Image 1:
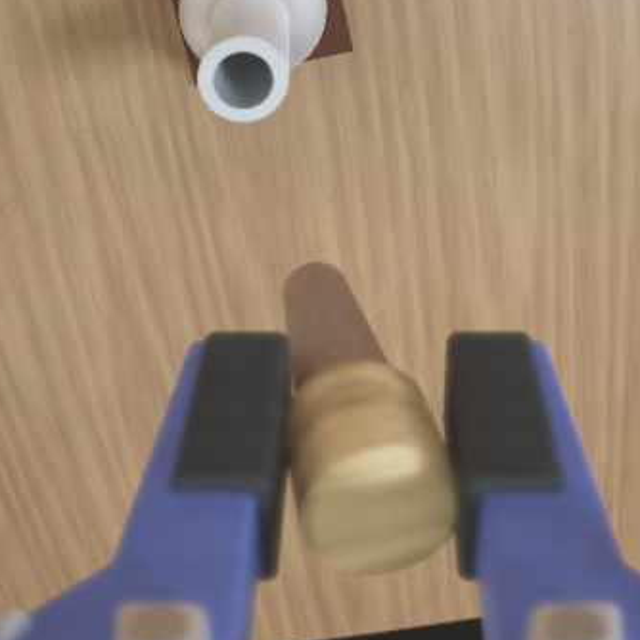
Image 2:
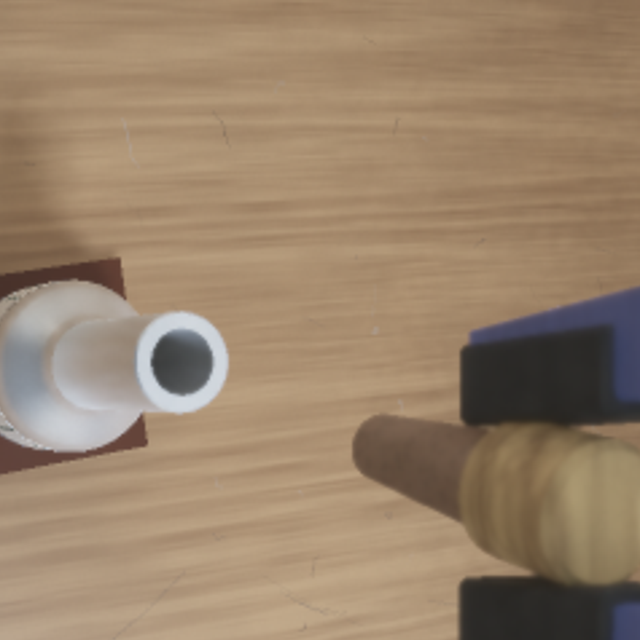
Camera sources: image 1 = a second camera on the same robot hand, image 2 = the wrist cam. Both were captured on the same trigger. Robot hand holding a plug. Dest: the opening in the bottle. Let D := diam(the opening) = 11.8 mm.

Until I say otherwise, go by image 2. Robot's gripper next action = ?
Swing the plug's back end 6° up in the image, pivoting on its tip. Move the plug 11.8 mm up in the image and 5.2 mm away from the camera. Then slide it straight in.
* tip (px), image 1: (315, 291)
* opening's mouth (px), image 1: (243, 80)
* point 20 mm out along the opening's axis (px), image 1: (238, 113)
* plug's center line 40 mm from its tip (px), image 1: (371, 477)
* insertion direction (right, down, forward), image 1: [-0.07, -0.54, 0.84]
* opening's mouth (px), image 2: (182, 362)
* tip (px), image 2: (381, 447)
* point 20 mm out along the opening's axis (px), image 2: (229, 360)
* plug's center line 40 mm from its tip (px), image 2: (570, 505)
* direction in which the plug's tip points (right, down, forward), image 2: [-0.48, -0.18, 0.86]
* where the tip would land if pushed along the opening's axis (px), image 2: (153, 429)
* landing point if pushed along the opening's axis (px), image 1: (305, 102)
